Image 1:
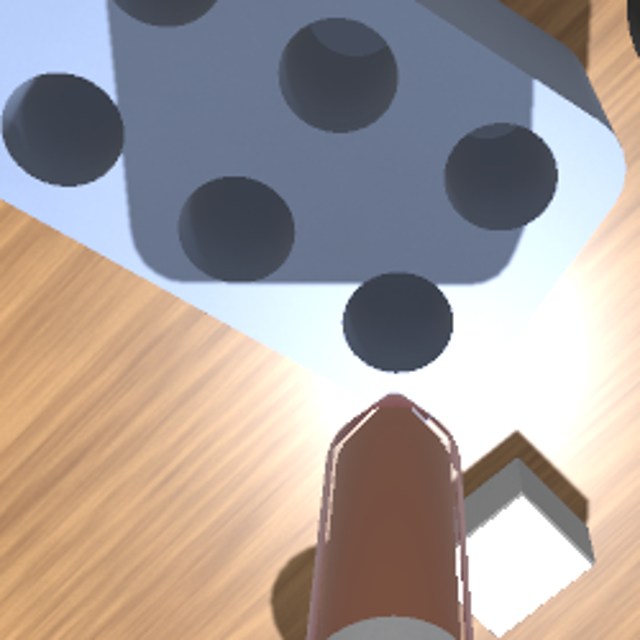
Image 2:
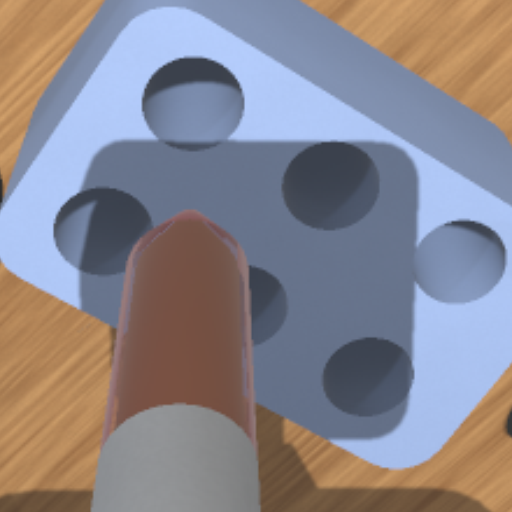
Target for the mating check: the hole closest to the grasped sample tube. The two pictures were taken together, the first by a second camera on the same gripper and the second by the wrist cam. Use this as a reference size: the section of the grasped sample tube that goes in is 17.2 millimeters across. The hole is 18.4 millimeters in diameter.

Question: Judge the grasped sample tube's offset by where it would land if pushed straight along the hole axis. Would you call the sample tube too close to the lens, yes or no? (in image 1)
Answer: Yes
